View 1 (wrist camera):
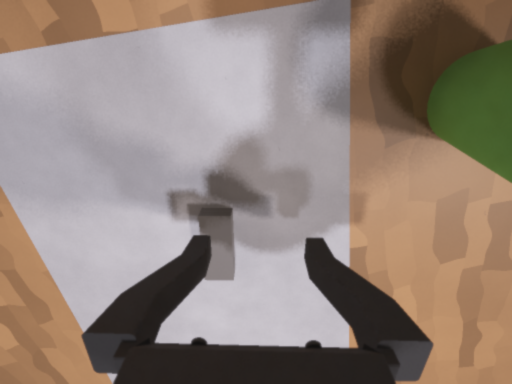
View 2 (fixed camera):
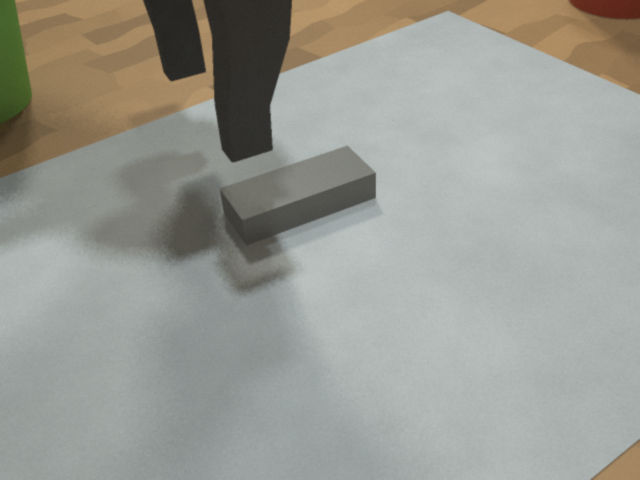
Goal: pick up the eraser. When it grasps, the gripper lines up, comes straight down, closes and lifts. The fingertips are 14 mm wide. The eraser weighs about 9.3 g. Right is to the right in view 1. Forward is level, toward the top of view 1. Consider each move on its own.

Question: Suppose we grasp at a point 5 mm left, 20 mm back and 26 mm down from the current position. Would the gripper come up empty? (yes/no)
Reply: yes

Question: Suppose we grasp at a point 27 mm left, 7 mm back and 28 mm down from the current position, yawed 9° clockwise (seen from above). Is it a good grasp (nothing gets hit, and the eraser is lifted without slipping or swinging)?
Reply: Yes.

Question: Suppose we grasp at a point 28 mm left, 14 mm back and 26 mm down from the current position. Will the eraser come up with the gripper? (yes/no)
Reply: yes

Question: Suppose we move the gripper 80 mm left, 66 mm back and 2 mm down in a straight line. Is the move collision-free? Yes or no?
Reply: Yes

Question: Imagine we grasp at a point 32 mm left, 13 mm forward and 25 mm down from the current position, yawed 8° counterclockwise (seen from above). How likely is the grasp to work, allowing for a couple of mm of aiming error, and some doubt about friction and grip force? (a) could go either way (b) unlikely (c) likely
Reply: a

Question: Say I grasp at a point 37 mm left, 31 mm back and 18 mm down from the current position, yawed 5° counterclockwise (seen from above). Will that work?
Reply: No

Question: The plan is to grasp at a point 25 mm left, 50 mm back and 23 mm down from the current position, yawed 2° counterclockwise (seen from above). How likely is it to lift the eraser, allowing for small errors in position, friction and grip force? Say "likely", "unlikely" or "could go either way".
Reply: unlikely

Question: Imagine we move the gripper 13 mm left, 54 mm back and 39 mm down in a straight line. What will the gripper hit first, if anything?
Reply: The eraser

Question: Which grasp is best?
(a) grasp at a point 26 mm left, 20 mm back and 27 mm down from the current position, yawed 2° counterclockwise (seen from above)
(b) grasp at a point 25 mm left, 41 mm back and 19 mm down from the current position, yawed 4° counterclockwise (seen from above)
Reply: (a)

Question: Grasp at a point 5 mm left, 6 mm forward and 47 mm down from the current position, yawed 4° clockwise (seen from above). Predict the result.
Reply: A finger hits the eraser on the way in.

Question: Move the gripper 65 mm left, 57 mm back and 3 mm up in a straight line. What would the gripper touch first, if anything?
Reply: Nothing

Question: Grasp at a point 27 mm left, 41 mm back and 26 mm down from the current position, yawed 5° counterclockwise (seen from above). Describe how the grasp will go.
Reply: It's held firmly, and lifts cleanly.

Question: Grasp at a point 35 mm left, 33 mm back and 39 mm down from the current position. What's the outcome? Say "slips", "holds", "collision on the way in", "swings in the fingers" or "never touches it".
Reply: collision on the way in
